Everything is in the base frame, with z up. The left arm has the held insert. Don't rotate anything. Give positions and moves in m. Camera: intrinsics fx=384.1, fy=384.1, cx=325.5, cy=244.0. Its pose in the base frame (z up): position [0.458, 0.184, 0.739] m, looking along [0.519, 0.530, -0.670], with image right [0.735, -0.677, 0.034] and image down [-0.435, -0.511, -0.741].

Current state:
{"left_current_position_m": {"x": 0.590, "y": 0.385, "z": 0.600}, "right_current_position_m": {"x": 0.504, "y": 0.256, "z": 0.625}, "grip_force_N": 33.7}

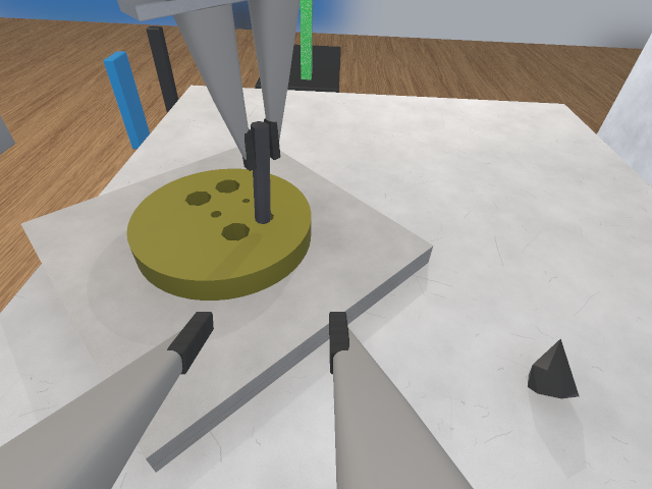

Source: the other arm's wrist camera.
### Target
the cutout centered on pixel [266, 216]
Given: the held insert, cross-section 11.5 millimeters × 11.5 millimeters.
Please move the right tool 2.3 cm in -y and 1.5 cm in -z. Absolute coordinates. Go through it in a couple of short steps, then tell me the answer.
Now at {"x": 0.504, "y": 0.256, "z": 0.625}
Move by {"x": 0.000, "y": -0.023, "z": -0.015}
x: 0.504 + 0.000 = 0.504
y: 0.256 - 0.023 = 0.233
z: 0.625 - 0.015 = 0.610
Answer: {"x": 0.504, "y": 0.233, "z": 0.610}
